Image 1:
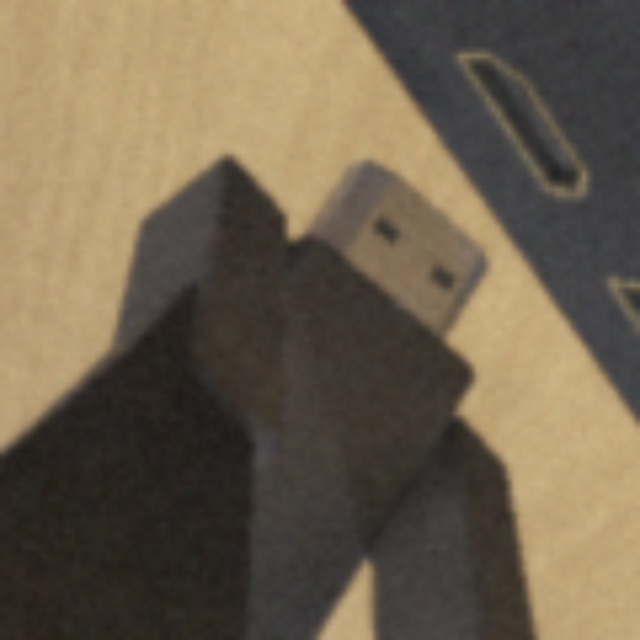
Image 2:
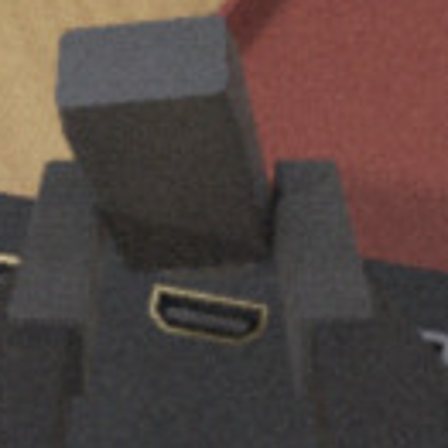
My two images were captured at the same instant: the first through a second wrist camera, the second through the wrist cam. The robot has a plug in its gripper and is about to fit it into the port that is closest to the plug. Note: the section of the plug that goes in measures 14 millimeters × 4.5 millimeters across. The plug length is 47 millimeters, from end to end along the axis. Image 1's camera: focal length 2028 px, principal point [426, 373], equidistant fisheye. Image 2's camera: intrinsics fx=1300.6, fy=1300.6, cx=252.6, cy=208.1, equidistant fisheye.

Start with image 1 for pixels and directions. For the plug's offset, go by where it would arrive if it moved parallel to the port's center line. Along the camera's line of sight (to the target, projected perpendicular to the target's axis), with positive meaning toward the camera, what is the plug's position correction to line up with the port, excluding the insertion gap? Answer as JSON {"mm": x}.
{"mm": 2.9}

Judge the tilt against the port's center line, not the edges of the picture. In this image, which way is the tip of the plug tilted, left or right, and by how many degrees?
Left, 6 degrees

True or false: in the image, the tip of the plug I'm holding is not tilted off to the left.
False

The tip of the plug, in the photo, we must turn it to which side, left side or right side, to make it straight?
right

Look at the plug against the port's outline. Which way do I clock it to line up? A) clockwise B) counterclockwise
A

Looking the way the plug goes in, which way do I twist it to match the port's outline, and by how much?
Clockwise, 13°

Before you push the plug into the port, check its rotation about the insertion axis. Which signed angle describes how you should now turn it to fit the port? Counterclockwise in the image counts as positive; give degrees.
-13°

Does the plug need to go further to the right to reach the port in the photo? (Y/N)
Y

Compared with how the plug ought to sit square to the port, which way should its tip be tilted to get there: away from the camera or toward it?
Away from the camera

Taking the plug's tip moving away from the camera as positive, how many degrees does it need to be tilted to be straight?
4°

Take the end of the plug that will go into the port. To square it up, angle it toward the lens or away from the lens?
Away from the lens
